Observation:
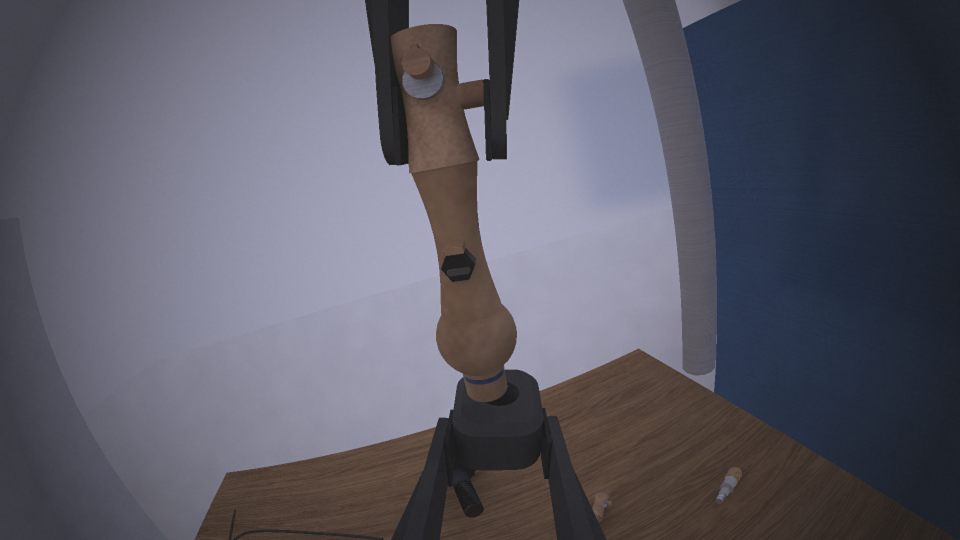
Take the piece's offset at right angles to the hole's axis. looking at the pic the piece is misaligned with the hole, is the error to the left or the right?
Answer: to the left

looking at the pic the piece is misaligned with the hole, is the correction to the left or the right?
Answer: to the right

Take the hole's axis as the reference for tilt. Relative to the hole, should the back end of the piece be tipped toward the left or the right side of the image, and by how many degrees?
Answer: Toward the right side, 8 degrees

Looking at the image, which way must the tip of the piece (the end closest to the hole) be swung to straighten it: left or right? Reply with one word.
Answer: left

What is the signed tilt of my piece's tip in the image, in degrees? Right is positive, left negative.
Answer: 8°

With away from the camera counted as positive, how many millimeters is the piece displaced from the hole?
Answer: -6.5 mm

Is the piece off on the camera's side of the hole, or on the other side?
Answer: the camera's side
